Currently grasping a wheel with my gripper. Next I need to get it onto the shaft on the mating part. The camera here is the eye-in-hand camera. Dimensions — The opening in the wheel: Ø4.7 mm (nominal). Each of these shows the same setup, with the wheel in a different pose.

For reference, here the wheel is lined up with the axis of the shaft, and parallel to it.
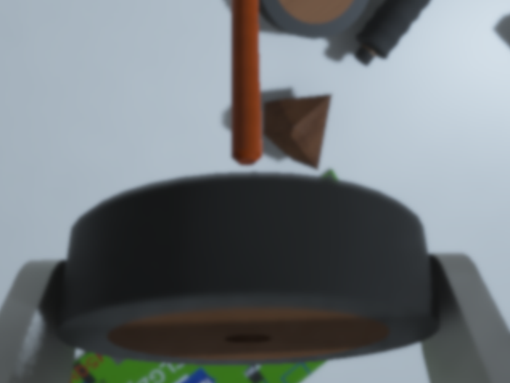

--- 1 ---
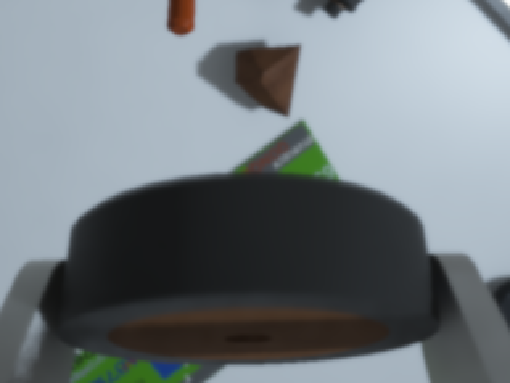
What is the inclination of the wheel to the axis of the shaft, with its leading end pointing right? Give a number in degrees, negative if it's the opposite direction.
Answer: 0

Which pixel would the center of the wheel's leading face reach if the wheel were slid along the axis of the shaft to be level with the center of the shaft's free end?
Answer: (244, 32)

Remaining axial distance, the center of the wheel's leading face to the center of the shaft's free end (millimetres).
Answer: 27 mm

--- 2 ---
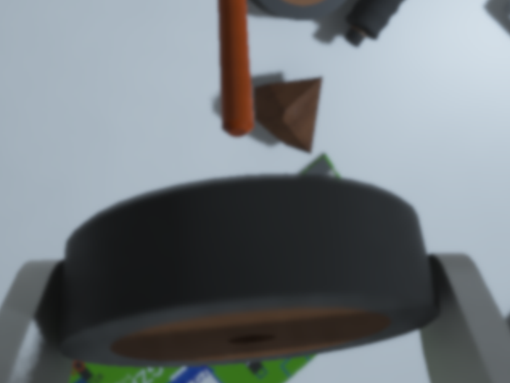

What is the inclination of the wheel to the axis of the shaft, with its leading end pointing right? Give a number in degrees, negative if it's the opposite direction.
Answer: -2

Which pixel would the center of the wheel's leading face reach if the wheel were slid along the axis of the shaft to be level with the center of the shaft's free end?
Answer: (239, 149)

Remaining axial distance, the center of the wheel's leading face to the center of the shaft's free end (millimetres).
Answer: 10 mm

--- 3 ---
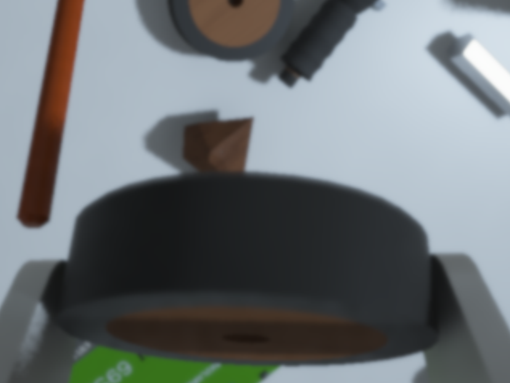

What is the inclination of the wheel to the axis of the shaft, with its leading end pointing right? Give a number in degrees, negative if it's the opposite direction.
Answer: 3

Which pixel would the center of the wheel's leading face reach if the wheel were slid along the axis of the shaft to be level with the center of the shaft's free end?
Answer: (250, 215)

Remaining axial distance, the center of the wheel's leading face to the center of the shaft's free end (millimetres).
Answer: 3 mm

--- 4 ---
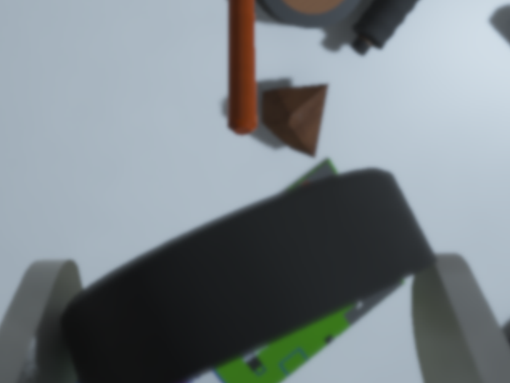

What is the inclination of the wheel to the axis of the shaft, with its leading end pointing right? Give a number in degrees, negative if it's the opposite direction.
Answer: -23

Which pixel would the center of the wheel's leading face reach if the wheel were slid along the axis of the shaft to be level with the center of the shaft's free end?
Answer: (231, 124)

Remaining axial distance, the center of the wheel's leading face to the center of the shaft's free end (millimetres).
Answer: 14 mm

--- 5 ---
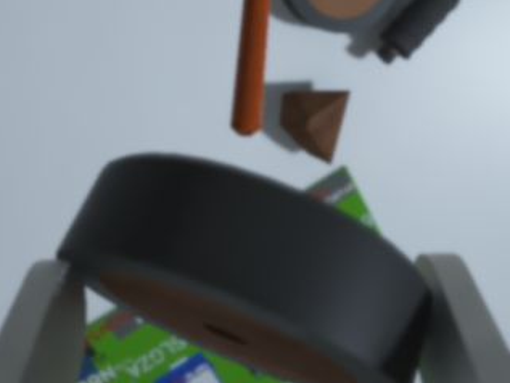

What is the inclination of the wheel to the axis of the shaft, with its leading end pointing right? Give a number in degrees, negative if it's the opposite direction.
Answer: 17

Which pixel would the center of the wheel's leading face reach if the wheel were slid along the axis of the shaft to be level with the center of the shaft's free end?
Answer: (267, 137)

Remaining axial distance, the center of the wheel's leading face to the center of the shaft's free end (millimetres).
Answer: 12 mm

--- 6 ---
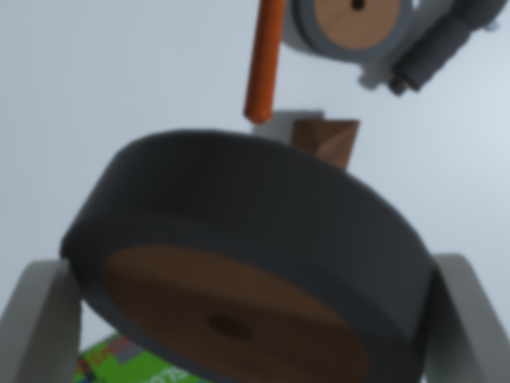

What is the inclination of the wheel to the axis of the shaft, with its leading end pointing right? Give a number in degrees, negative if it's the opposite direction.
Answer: 12

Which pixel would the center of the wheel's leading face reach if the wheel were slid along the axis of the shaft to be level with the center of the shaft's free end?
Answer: (274, 125)

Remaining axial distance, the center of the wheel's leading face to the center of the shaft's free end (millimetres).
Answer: 15 mm

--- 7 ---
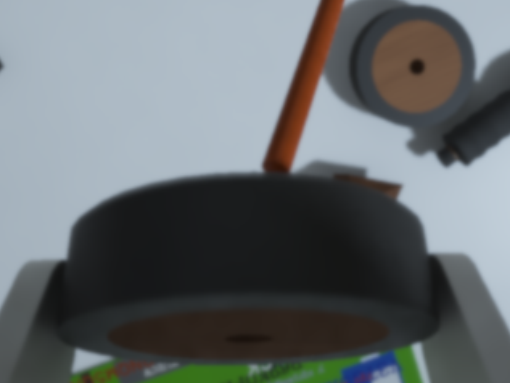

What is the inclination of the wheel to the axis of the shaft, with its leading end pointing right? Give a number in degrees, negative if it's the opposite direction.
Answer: -19

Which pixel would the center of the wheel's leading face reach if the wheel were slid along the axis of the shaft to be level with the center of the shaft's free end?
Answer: (273, 162)

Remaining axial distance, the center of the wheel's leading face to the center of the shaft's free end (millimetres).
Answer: 10 mm
